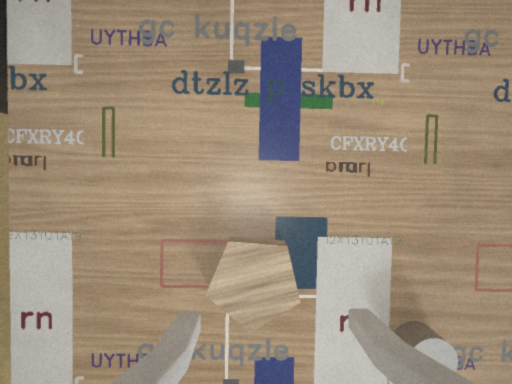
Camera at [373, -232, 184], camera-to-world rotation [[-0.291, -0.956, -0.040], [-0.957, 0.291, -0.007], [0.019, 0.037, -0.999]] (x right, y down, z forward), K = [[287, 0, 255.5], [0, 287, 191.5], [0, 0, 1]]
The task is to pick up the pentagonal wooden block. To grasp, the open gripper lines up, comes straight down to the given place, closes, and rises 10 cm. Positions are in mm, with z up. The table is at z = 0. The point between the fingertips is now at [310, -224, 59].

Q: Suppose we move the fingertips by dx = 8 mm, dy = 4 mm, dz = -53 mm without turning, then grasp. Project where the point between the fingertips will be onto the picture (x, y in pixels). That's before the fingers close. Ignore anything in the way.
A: [258, 269]

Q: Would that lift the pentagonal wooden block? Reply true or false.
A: true

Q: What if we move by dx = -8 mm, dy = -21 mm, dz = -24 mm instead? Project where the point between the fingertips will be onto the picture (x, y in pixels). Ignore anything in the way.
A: [313, 301]

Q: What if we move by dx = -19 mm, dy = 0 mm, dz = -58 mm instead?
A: [275, 305]

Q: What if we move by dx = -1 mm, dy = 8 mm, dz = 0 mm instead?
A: [258, 327]

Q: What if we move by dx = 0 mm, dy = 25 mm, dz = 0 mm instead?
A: [220, 337]

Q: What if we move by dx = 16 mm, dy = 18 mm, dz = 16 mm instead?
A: [220, 315]

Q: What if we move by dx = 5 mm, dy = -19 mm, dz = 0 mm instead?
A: [311, 297]

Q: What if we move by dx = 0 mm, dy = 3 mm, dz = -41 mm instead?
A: [263, 288]
